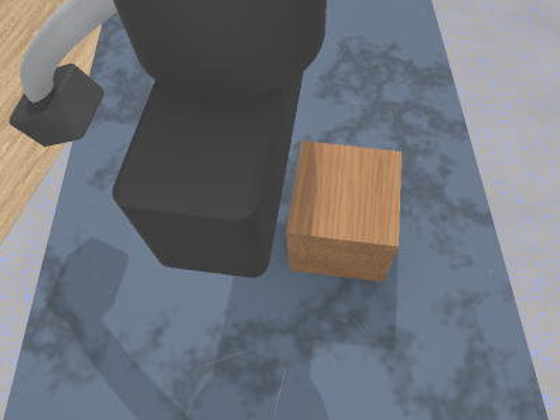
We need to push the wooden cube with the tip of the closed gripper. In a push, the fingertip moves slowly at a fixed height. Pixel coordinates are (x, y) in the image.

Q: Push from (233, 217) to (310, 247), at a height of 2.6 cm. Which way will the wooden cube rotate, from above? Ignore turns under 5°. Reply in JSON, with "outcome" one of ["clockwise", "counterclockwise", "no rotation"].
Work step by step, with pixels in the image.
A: In the image, it goes mostly right.
The center of mass is at (343, 213).
The push's line passes below the center of mass.
Pushing right, below the center of mass, turns it counterclockwise.
Answer: {"outcome": "counterclockwise"}
